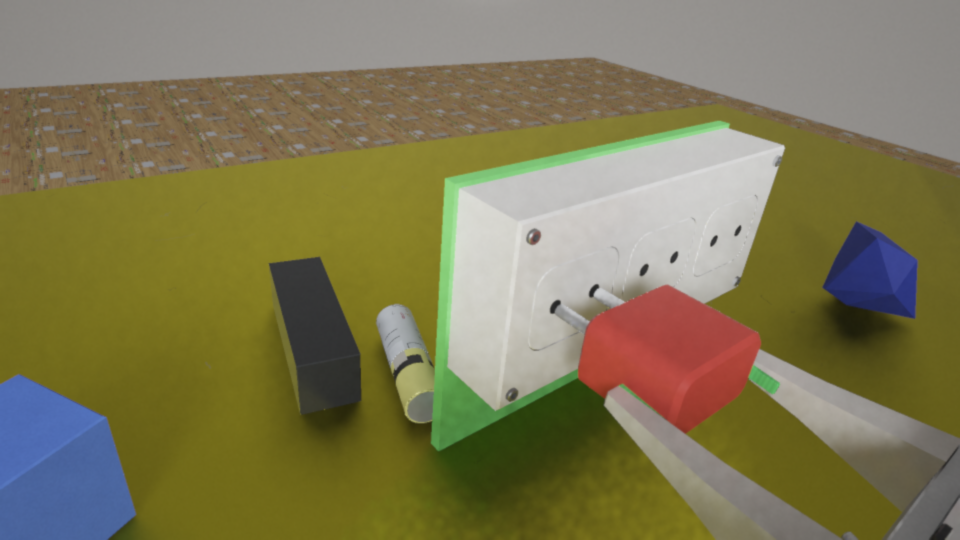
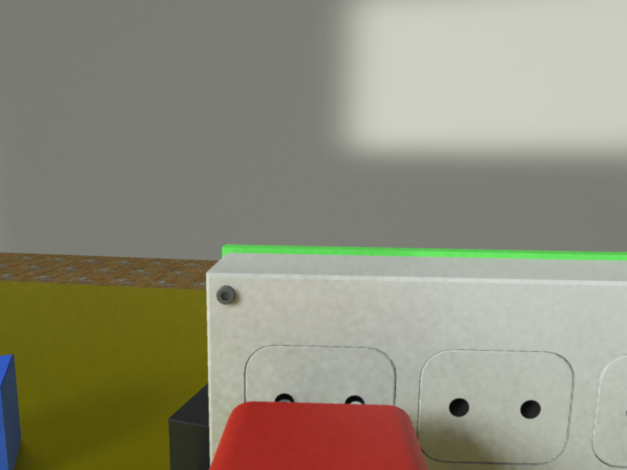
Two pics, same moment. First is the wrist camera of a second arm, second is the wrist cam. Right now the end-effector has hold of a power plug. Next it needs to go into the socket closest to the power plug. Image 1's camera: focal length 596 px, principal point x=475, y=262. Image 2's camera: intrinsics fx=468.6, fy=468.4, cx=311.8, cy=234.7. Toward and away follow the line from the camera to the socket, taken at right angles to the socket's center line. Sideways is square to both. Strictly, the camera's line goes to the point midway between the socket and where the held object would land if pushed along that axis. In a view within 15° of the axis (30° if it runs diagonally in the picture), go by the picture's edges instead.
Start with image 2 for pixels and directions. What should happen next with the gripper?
It's lined up and straight, so slide it straight in.

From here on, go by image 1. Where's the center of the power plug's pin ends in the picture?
x=578, y=300

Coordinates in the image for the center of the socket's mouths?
x=575, y=298

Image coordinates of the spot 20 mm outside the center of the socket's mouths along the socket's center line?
x=621, y=327

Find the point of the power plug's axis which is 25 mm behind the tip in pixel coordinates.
x=637, y=338

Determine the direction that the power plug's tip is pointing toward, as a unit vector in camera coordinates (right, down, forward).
[-0.62, -0.42, 0.66]

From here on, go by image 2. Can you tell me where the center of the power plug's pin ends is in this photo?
x=320, y=407

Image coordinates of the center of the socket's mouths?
x=319, y=403

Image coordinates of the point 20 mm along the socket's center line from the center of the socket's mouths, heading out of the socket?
x=318, y=448

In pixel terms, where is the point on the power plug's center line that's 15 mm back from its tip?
x=319, y=439

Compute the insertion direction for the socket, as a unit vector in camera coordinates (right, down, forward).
[0.03, -0.15, 0.99]

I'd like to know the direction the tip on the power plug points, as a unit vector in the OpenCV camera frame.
[0.03, -0.15, 0.99]

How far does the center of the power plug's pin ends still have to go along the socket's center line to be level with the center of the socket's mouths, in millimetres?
1 mm

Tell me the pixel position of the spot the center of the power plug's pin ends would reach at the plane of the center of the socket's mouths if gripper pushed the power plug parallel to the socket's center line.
x=320, y=404

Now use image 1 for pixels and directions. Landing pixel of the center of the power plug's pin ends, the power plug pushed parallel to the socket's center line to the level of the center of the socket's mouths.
x=575, y=299
